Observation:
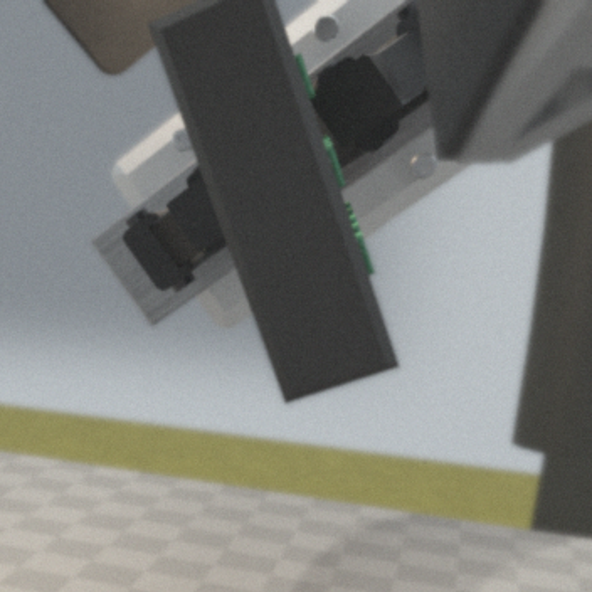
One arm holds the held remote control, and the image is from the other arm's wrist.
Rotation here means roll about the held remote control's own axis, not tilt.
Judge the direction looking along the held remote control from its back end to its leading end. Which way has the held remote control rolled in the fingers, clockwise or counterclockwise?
counterclockwise
